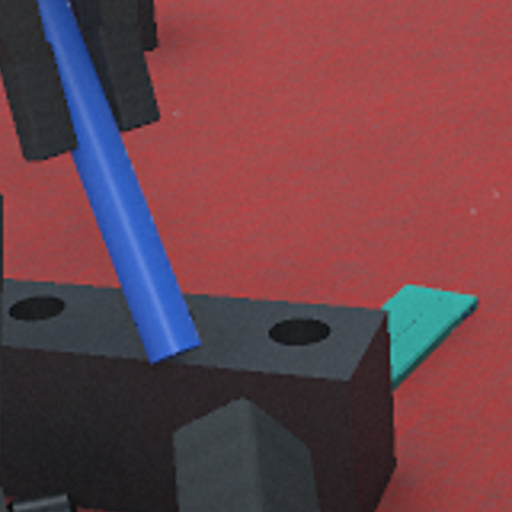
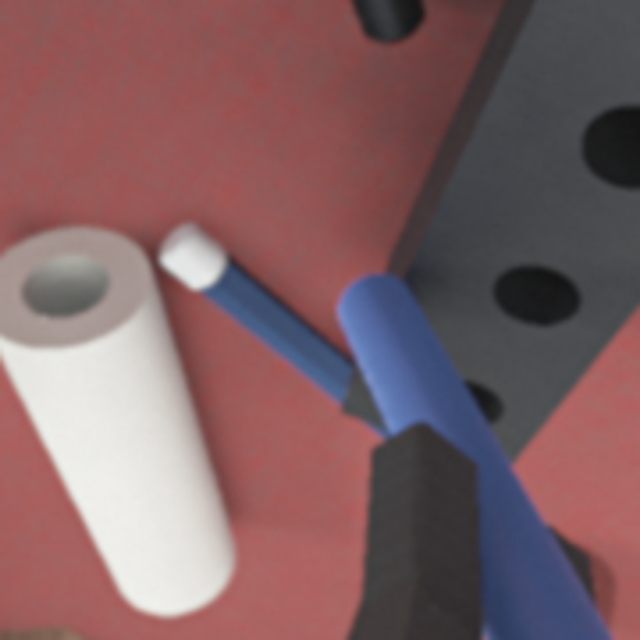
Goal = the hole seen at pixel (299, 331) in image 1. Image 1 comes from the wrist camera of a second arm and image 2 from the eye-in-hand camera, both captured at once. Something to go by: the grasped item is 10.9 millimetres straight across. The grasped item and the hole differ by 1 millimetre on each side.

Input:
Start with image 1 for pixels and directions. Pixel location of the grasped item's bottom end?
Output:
(176, 354)
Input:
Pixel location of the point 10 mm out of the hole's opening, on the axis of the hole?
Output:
(296, 287)
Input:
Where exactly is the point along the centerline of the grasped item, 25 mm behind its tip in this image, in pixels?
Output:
(131, 237)
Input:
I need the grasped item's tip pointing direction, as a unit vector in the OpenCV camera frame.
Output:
[0.35, 0.91, -0.20]
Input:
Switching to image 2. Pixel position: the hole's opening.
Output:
(466, 404)
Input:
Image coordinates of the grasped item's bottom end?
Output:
(375, 306)
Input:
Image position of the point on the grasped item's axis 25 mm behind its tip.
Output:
(424, 401)
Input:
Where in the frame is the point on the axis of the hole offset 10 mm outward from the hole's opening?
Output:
(454, 454)
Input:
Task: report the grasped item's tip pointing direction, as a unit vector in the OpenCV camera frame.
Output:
[-0.34, -0.54, 0.77]
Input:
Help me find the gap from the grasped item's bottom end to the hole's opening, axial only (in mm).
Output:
3.2 mm
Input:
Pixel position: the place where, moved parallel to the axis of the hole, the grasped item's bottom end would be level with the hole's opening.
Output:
(380, 290)
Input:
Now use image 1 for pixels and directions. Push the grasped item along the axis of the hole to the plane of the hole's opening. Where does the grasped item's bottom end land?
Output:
(177, 368)
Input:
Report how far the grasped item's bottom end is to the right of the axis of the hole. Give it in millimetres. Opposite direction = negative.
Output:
-25.1
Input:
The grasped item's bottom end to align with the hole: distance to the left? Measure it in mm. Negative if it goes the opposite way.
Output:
-25.1
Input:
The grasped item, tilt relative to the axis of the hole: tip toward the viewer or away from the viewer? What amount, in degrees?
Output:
Toward, 30°
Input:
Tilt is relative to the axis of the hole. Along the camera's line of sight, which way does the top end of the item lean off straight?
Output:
Away from the camera
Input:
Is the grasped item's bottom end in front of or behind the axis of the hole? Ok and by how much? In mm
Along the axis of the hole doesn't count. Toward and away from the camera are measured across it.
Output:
In front, 12.3 mm
